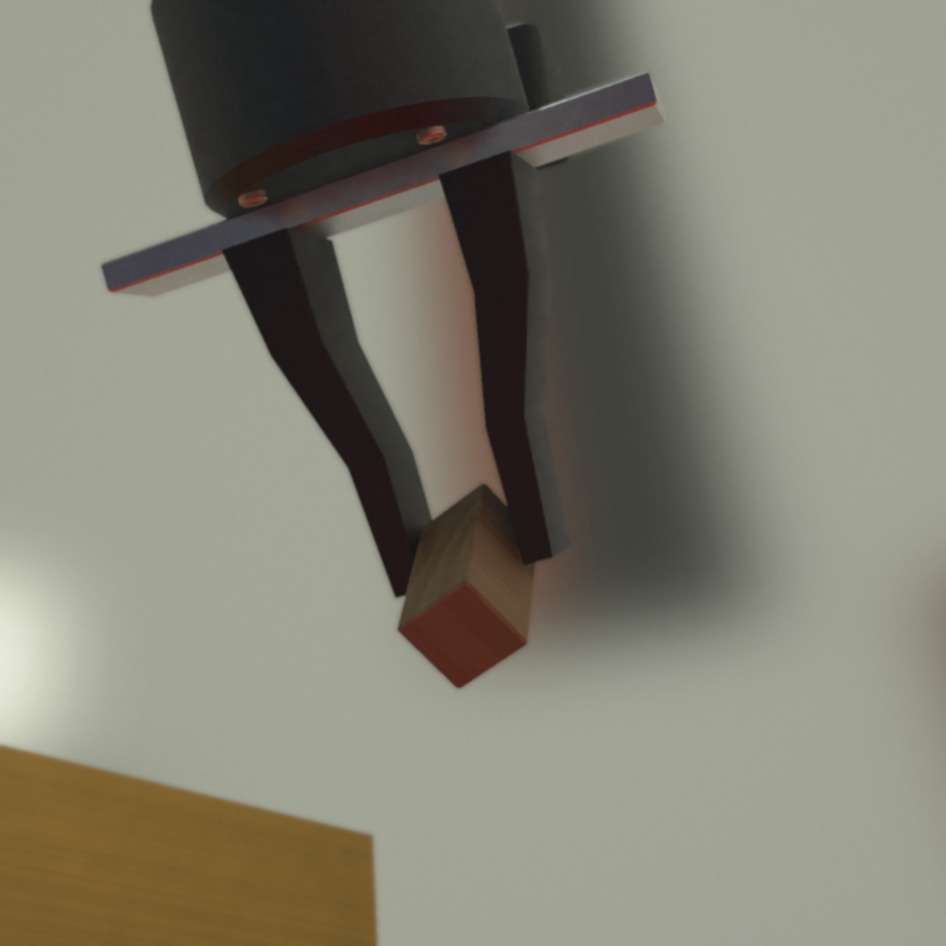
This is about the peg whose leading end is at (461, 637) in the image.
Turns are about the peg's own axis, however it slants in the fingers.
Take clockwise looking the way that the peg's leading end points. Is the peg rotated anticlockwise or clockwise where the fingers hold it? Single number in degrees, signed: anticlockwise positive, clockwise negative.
-21
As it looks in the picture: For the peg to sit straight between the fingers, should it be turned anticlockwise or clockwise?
Clockwise
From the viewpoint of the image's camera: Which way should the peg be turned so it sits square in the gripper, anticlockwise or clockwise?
Clockwise
